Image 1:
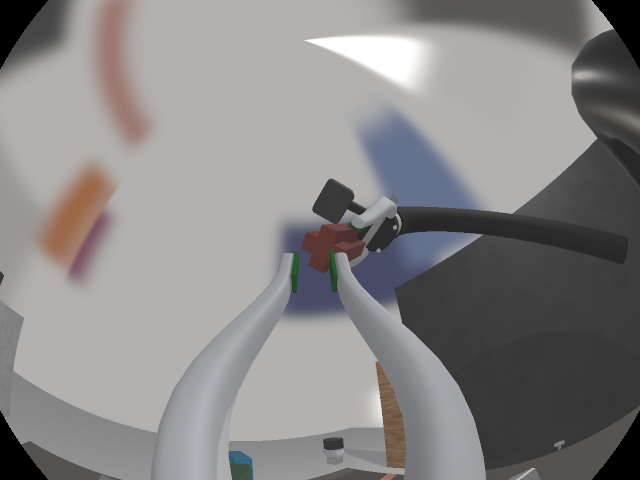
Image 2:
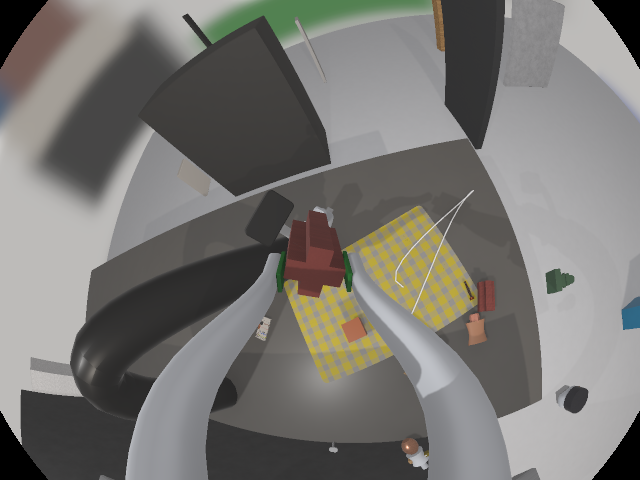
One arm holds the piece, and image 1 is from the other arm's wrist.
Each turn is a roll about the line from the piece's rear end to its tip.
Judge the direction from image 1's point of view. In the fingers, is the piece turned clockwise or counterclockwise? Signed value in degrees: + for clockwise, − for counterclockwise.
-14

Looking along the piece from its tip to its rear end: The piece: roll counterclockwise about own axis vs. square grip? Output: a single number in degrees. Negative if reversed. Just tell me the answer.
+14
